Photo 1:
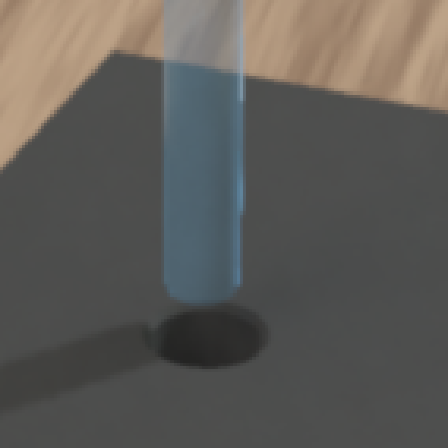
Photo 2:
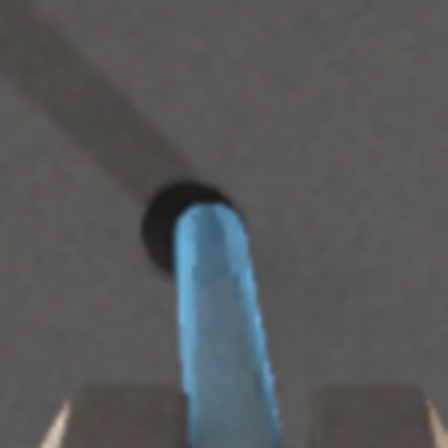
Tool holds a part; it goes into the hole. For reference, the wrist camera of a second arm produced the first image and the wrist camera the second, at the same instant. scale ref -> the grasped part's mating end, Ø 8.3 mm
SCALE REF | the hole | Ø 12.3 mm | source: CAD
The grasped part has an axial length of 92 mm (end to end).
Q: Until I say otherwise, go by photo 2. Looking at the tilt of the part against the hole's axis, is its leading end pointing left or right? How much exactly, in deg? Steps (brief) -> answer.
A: Leading end at (209, 235)
50 mm back along its center line: (226, 380)
If it were straight, that would be at (230, 380)
The difference has a component of 3.5 px left
At about 10.39 px/mm, that's 3.5 / 10.39 = 0.3 mm
Its back end leans asin(0.3 / 50) = 0° that way
=> 0°

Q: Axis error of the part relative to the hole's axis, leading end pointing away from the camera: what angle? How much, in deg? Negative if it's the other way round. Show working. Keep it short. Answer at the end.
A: If it were straight, the part would be seen about 16° from end-on
It's seen about 16° from end-on
Its back end leans 16 - 16 = 0°
=> 0

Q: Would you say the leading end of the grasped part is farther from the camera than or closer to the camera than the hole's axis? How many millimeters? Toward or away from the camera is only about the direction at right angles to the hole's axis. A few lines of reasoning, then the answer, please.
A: Photo 2: leading end at (209, 235), hole at (190, 232)
Photo 1: leading end at (201, 286), hole at (206, 333)
Let g be the gap along the axis, d the offset away from photo 2's camera, and s the offset to the right in photo 2
s ≈ 2.2 mm
In photo 2 it looks 0.6 mm out along the axis: 0.28 g + 0.96 d - 0.02 s = 0.6
In photo 1 it looks 5.1 mm out along the axis: 0.84 g - 0.04 d + 0.53 s = 5.1
Solving: g = 4.7 mm, d = -0.7 mm
=> 0.7 mm closer
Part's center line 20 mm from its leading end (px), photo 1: (202, 127)
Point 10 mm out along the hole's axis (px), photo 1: (206, 255)
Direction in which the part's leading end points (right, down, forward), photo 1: [0.03, 0.88, 0.47]
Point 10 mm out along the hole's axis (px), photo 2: (193, 256)
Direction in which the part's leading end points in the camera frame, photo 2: [-0.06, -0.41, 0.91]
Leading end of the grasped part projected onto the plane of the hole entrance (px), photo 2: (207, 224)
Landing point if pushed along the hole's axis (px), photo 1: (201, 322)
